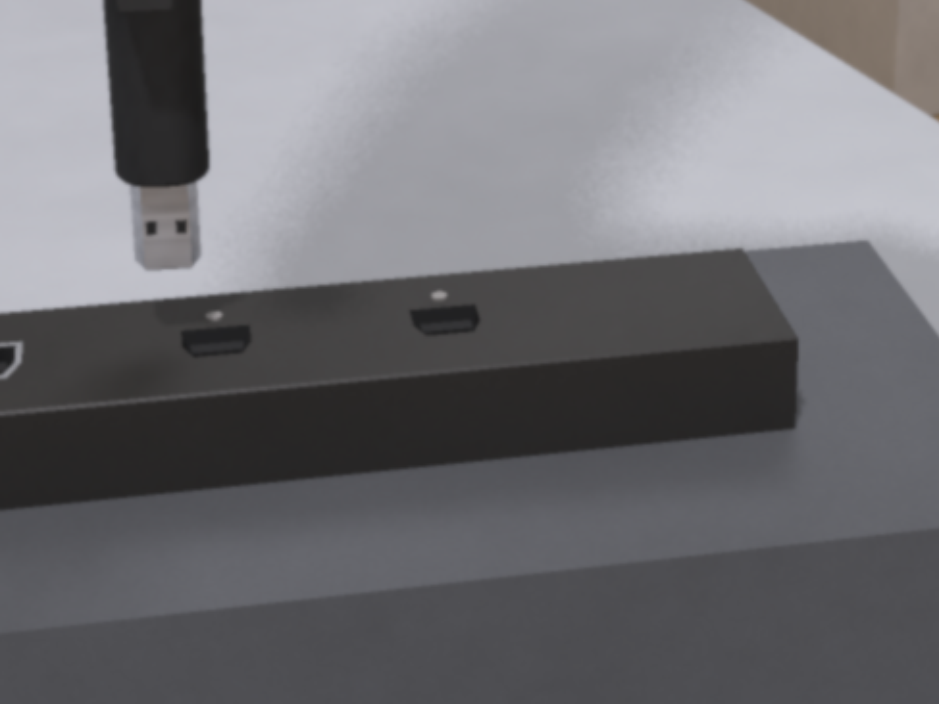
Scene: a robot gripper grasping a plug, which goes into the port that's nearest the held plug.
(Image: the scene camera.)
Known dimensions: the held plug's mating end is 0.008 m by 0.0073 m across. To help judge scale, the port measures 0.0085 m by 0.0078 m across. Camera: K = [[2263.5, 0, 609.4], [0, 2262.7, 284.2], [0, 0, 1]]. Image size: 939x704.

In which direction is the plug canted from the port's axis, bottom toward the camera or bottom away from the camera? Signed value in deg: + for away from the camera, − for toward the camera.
+1.2
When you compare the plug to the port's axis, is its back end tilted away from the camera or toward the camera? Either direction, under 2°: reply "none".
none
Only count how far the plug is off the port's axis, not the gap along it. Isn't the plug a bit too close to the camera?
No
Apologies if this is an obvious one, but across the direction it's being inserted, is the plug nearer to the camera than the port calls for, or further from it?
further
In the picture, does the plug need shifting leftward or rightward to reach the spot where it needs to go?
It needs shifting rightward.
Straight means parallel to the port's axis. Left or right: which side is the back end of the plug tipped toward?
Right
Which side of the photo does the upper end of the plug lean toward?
The right.
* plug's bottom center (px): (168, 257)
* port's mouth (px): (216, 341)
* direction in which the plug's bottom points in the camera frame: [-0.03, 0.90, 0.44]
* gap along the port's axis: 11 mm
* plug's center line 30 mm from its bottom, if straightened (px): (145, 24)
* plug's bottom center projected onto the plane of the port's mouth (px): (175, 334)
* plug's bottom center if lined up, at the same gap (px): (210, 264)
